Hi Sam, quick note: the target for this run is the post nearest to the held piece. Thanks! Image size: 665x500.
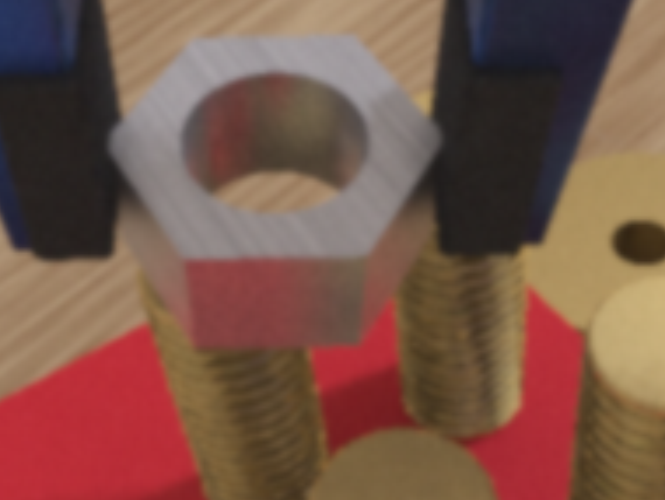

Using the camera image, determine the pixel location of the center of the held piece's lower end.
[276, 237]

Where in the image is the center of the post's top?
[212, 262]

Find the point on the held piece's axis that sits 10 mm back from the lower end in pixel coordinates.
[274, 167]

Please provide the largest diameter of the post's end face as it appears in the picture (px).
148

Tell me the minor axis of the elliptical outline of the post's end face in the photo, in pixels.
109

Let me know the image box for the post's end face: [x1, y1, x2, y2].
[140, 208, 285, 320]

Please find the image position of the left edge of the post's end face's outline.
[140, 278]

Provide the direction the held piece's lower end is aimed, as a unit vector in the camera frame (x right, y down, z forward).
[0.03, 0.56, 0.83]

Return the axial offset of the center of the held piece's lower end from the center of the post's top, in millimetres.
2.7

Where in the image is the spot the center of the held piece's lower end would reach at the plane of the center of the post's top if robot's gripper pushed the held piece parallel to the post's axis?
[279, 256]

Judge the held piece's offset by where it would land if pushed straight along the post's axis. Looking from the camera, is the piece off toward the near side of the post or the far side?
Near side

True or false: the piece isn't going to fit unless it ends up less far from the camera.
False

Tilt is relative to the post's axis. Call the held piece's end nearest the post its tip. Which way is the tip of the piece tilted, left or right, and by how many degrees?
Left, 6 degrees

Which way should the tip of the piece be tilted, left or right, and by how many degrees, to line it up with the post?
Right, 6 degrees

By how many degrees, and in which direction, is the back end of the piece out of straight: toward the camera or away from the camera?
5°, toward the camera

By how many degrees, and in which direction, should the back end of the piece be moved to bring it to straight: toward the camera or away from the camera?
5°, away from the camera

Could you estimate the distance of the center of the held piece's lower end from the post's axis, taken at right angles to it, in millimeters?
6.6
